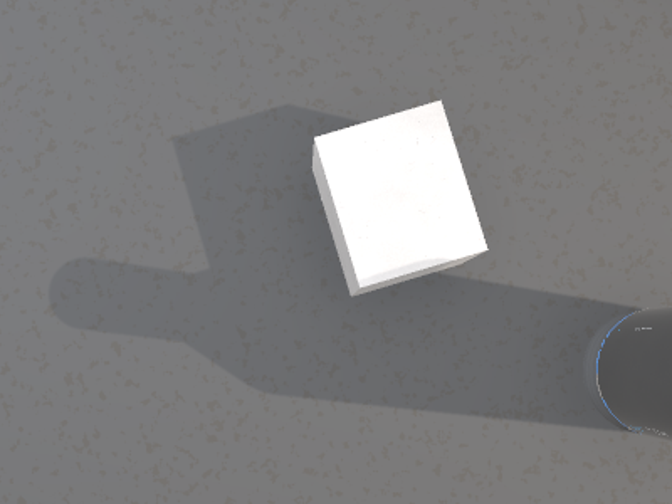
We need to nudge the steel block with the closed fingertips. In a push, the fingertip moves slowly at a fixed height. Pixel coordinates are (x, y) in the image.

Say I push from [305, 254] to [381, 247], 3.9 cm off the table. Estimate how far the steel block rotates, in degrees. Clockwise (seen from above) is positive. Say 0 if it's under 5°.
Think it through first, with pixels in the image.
In the image, it goes mostly right.
The center of mass is at [392, 205]. Projected to the push's height, it's at [397, 198].
The push's line passes below the center of mass.
Pushing right, below the center of mass, turns it counterclockwise.
Answer: -23
